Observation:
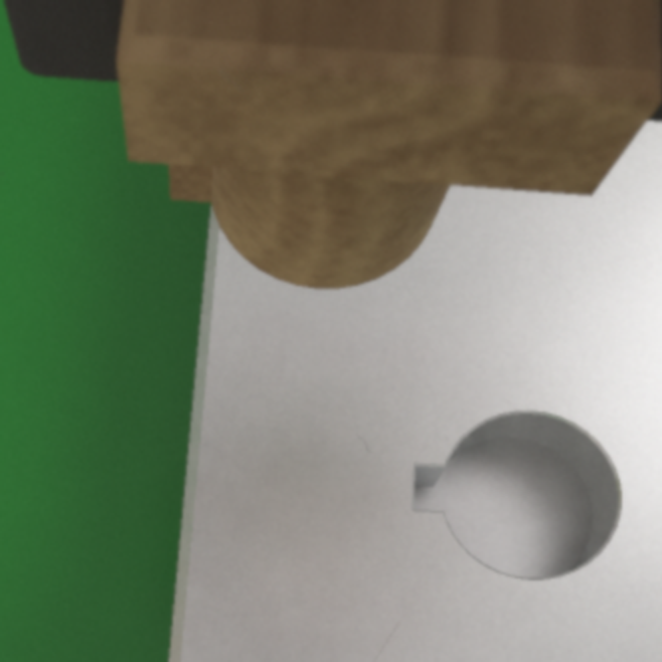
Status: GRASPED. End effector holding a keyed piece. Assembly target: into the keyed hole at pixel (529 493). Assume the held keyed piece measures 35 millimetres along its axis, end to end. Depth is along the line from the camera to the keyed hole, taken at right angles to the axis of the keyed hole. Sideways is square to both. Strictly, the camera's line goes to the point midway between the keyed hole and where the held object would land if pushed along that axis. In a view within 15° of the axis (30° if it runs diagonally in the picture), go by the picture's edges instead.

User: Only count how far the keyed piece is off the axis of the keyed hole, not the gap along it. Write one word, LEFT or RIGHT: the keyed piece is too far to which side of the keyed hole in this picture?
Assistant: LEFT
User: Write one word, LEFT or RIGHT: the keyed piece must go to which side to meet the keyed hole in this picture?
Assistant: RIGHT
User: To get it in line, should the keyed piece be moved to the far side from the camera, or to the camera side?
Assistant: To the camera side, 7 mm.
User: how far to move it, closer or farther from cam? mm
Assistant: closer, 7 mm
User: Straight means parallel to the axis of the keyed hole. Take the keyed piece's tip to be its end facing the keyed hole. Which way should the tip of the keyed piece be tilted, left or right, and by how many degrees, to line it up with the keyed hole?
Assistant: Right, 4.6 degrees
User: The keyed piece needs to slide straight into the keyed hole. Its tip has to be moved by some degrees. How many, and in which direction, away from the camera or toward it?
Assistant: 2.2 degrees, away from the camera.
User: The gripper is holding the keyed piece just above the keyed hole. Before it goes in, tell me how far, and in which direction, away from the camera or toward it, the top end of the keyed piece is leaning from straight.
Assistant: 2.2 degrees, away from the camera
